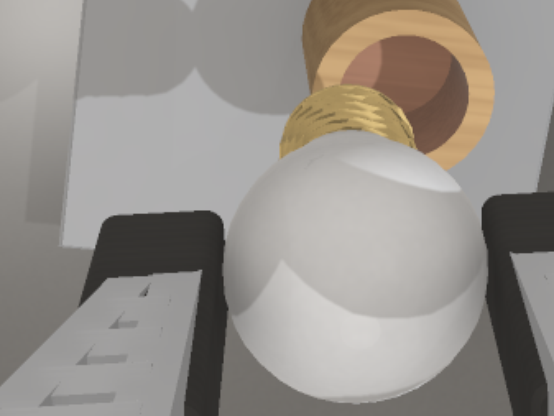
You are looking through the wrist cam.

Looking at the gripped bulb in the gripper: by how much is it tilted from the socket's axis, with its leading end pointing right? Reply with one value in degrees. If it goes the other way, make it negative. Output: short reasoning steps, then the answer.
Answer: Leading end at (346,144)
30 mm back along its center line: (358,301)
If it were straight, that would be at (379,299)
The difference has a component of 20.9 px left
At about 14.2 px/mm, that's 20.9 / 14.2 = 1.5 mm
Its tail end leans asin(1.5 / 30) = 3° that way, so its leading end points right
Final answer: +3
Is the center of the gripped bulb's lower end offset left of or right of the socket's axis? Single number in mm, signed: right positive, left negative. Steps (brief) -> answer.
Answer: Leading end at (346,144), socket at (403,97)
Gap along the axis ≈ 10.6 mm
Pushed straight in, it lands at (338,103)
Its miss has a component of 64.9 px left
Scale that way ≈ 10.54 px/mm
Offset = 64.9 / 10.54 = 6.2 mm
Final answer: -6.2
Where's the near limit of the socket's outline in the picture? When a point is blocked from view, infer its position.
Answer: (388,37)
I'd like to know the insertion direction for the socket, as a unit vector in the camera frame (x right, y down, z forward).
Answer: [-0.12, -0.31, 0.94]
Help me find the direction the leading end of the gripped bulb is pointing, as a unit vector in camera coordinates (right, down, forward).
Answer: [-0.07, -0.32, 0.95]
